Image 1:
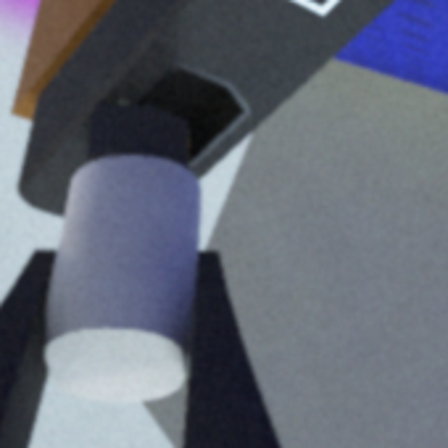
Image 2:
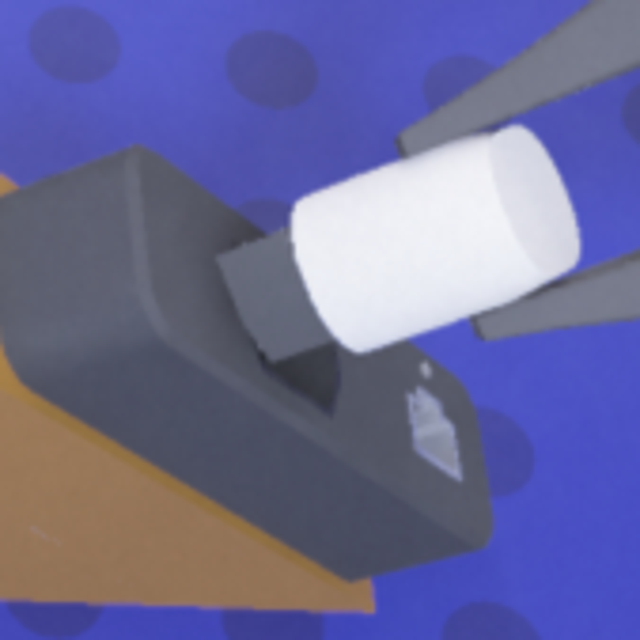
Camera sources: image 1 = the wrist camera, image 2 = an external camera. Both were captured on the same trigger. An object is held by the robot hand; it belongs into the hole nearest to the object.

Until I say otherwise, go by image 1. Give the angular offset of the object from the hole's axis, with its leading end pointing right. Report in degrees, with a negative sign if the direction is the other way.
2

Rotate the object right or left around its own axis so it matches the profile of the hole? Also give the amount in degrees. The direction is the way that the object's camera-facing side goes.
right, 32°

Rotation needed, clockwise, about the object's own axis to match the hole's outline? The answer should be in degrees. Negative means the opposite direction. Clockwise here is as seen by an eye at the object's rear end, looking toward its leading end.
32

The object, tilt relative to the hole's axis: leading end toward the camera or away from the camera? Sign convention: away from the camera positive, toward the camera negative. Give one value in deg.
-1

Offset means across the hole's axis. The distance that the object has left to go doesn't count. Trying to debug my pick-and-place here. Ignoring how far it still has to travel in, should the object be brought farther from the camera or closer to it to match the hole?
Closer

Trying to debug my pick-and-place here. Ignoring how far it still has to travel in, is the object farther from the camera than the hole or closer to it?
Farther

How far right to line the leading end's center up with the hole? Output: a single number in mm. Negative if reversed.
5
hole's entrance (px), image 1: (179, 123)
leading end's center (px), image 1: (145, 149)
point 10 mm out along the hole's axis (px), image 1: (176, 175)
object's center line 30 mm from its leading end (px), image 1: (121, 330)
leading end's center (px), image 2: (271, 296)
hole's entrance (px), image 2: (290, 335)
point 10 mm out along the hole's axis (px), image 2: (363, 312)
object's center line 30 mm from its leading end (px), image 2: (496, 214)
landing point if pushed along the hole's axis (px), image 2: (260, 300)
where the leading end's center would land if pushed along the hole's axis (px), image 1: (145, 141)

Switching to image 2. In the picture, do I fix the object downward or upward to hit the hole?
Fix it downward in the picture.

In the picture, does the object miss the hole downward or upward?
It misses upward in the picture.

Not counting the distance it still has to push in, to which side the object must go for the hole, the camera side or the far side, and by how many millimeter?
To the far side, 5 mm.
